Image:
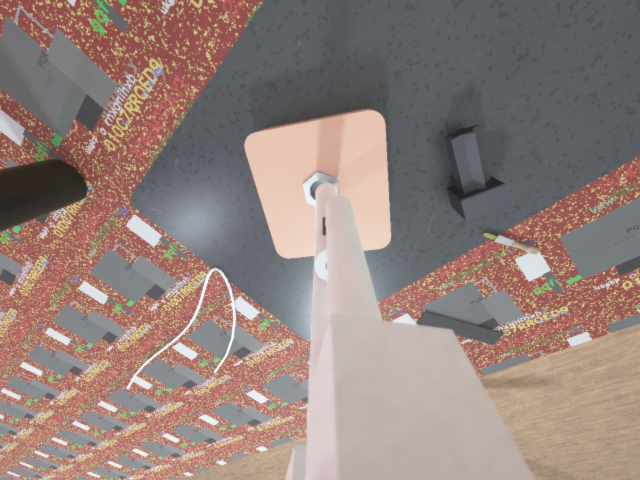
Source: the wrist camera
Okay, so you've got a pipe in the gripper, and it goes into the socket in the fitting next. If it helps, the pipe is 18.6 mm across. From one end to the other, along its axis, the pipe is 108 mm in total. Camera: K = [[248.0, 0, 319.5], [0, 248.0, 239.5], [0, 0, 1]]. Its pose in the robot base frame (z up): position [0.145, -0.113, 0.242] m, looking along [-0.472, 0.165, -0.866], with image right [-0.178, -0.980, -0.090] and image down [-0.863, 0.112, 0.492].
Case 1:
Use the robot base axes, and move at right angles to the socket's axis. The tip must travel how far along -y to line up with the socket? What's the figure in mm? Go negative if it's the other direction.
-5.7
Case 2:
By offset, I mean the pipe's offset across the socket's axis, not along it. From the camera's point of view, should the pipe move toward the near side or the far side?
Toward the far side.
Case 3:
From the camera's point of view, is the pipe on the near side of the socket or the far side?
The near side.
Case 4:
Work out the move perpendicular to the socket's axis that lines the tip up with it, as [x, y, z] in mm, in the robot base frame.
[-0.4, 5.7, 0.0]
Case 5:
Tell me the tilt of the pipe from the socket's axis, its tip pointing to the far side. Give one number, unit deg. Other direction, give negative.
3
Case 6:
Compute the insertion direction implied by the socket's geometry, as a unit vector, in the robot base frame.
[0.00, 0.00, -1.00]
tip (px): (326, 194)
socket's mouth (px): (321, 191)
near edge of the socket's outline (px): (323, 180)
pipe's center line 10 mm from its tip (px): (327, 197)
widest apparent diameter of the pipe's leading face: 22 px
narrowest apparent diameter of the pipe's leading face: 22 px
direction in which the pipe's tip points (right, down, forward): [-0.01, -0.46, 0.89]
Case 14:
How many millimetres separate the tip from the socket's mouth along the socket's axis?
Unclear from this far: about 5 to 28 mm. A closer look would help.
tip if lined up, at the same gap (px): (319, 195)
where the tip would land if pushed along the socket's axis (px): (327, 189)
